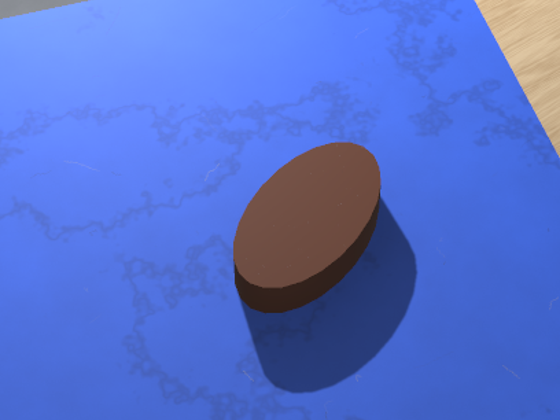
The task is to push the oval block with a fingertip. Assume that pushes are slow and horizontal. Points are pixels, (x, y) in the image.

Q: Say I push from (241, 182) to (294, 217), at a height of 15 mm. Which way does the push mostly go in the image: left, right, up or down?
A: right

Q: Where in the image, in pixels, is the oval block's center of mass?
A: (308, 225)

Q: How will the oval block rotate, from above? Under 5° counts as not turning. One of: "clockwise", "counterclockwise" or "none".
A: none
